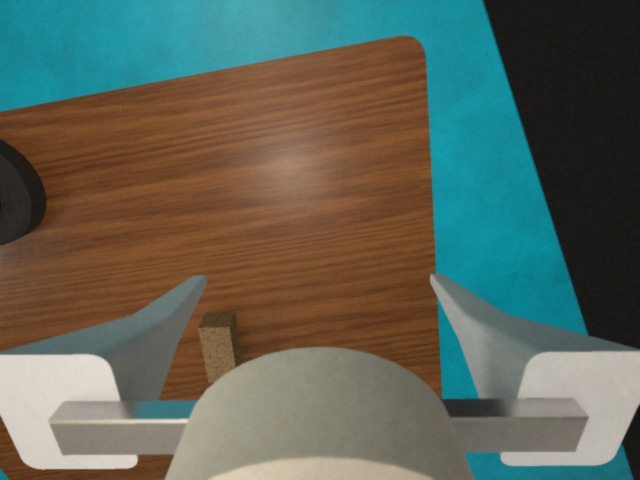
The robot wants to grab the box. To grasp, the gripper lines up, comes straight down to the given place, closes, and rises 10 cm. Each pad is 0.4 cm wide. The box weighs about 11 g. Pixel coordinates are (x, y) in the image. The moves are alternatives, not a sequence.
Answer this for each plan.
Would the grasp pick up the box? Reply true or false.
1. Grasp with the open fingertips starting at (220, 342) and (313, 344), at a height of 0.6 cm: false
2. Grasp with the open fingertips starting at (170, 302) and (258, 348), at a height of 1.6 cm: false
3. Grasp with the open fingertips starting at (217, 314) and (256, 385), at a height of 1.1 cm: false
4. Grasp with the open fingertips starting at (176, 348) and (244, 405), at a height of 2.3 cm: false
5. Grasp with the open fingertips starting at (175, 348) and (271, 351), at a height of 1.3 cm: true
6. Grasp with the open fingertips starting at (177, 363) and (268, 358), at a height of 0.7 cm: true
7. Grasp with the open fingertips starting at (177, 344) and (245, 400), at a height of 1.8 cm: false
